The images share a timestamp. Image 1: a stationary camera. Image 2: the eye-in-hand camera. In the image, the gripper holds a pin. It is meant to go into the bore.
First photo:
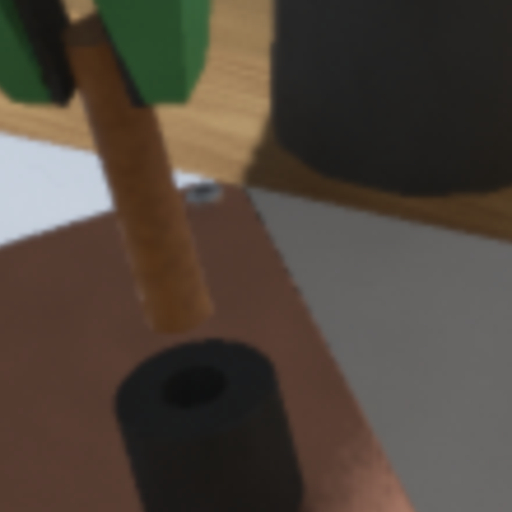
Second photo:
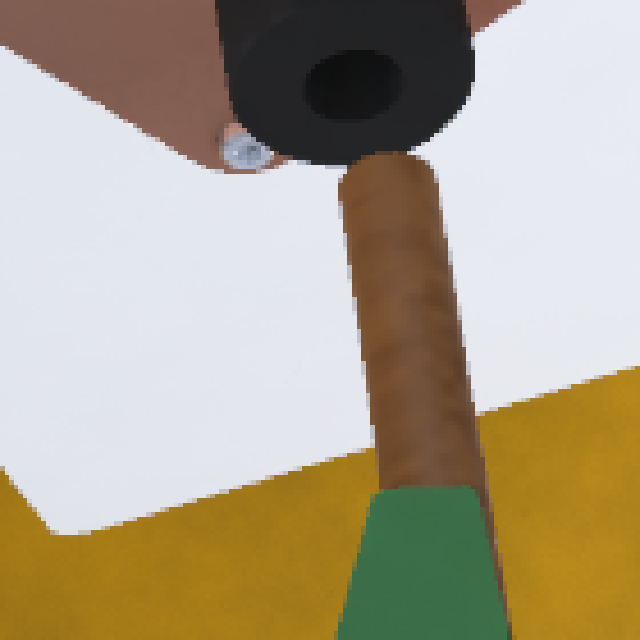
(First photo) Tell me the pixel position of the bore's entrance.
(193, 386)

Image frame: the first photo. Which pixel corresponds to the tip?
(179, 314)

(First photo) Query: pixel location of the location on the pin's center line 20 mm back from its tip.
(135, 161)

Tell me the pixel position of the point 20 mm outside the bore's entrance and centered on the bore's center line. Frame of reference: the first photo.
(152, 236)

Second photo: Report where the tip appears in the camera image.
(387, 185)

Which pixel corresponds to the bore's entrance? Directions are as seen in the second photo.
(353, 86)

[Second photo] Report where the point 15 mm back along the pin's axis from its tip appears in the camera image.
(415, 365)

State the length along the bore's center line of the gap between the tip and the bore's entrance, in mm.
9

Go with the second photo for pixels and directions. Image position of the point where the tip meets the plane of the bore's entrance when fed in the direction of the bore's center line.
(369, 84)

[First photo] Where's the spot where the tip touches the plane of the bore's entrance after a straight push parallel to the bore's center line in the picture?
(197, 380)

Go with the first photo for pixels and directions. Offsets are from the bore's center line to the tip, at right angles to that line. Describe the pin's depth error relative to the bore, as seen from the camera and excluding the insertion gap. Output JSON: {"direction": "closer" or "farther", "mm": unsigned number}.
{"direction": "farther", "mm": 1}

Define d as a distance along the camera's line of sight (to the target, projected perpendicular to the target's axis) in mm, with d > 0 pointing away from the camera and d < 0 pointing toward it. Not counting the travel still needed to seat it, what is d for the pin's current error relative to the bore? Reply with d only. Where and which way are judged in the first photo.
1

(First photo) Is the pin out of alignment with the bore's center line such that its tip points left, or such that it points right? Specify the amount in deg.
1° right

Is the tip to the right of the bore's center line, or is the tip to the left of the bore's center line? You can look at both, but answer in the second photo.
right

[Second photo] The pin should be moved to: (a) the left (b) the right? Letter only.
a
